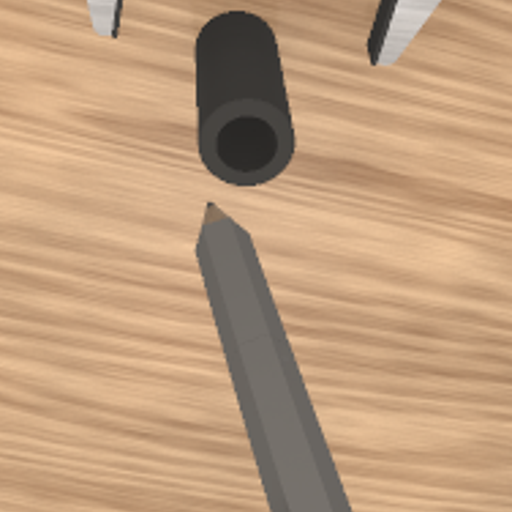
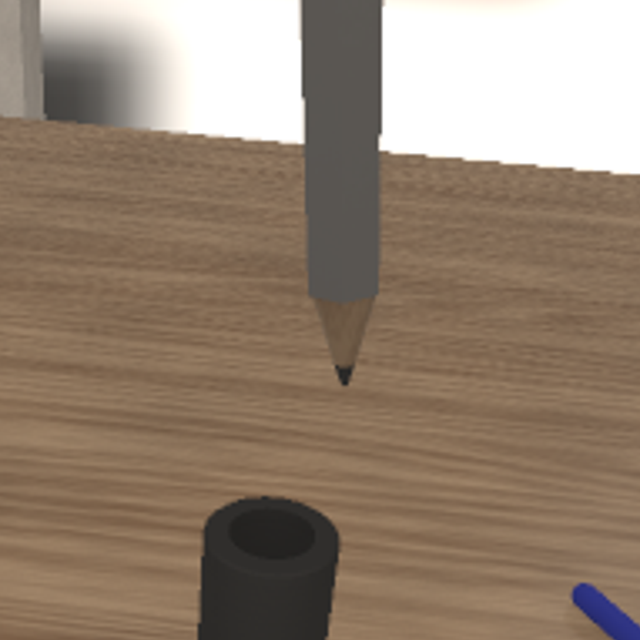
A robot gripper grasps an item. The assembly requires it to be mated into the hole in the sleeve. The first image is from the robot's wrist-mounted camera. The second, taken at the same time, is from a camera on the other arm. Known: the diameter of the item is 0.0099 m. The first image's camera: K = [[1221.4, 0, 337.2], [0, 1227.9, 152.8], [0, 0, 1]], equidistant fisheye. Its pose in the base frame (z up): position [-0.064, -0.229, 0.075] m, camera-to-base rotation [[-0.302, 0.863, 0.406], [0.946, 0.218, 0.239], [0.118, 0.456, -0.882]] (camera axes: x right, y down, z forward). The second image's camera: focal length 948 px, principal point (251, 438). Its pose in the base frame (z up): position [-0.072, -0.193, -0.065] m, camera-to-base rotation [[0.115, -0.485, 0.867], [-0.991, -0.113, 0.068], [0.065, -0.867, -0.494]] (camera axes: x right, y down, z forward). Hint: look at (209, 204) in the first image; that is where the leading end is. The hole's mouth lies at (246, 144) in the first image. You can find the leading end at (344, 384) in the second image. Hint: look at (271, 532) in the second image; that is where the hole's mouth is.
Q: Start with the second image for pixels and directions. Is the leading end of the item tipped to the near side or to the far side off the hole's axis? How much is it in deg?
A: 3° to the far side
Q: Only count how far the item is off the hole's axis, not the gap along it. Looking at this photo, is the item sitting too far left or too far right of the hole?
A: It's sitting too far right.
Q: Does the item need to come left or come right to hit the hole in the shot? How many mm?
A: Left, 7.6 mm
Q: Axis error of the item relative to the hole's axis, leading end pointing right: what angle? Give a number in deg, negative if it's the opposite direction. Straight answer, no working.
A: 7
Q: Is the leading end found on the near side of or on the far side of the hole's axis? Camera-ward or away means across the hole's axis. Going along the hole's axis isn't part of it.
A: Far side
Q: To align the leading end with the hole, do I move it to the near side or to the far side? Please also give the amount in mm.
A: 2.3 mm to the near side
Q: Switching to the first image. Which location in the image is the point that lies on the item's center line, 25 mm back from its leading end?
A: (233, 276)
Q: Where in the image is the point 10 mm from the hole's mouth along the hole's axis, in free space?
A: (249, 167)
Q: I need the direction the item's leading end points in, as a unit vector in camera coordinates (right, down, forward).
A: [-0.24, -0.44, 0.86]
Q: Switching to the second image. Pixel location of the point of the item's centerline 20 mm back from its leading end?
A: (343, 237)
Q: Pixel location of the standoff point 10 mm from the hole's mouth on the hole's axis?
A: (277, 473)
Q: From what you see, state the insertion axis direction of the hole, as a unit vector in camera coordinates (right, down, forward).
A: [-0.07, 0.87, 0.49]
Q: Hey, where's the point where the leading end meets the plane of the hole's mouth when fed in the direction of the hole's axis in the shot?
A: (326, 529)
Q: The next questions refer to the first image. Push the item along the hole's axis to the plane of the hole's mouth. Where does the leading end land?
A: (207, 146)
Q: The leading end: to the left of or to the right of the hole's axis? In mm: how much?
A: 8.0 mm left
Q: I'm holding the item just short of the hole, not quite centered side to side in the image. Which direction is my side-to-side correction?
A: Rightward.
